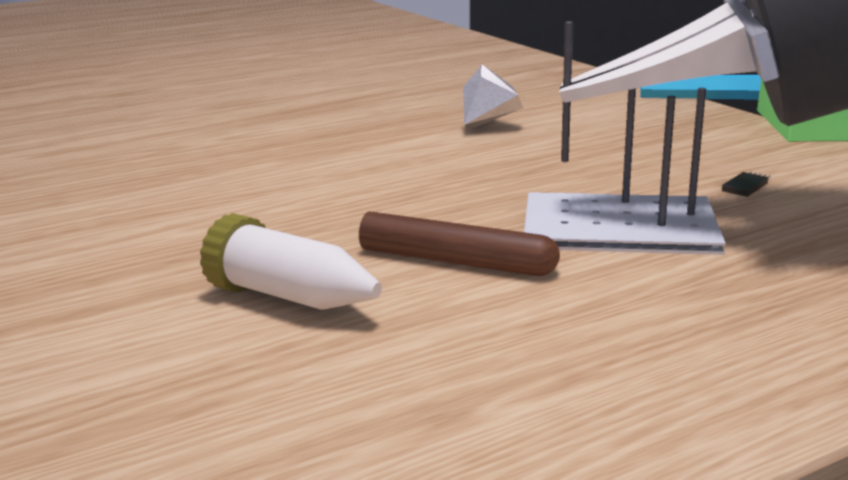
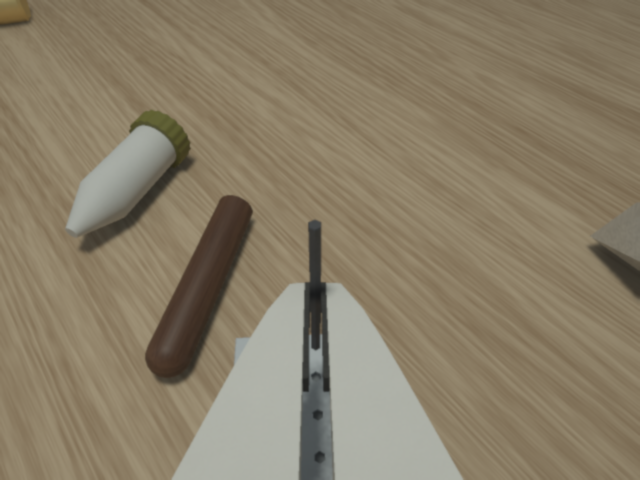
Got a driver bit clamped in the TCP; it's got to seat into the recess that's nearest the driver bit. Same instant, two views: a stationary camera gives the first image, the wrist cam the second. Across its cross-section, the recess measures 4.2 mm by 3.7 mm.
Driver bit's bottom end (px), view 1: [564, 161]
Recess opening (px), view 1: [564, 211]
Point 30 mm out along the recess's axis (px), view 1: [566, 149]
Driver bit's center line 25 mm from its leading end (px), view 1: [566, 108]
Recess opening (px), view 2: [316, 376]
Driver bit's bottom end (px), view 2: [315, 346]
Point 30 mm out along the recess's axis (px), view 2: [315, 340]
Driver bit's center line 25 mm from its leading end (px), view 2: [315, 308]
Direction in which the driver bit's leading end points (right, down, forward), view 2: [0.00, 0.63, 0.78]
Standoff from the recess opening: 24 mm
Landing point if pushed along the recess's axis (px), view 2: [316, 374]
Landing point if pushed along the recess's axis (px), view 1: [563, 211]

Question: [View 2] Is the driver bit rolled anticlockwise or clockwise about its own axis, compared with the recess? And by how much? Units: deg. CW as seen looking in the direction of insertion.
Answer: Clockwise, 2 degrees

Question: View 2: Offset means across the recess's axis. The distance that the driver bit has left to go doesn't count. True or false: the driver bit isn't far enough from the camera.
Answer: False

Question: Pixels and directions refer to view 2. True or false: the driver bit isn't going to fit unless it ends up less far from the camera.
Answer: True
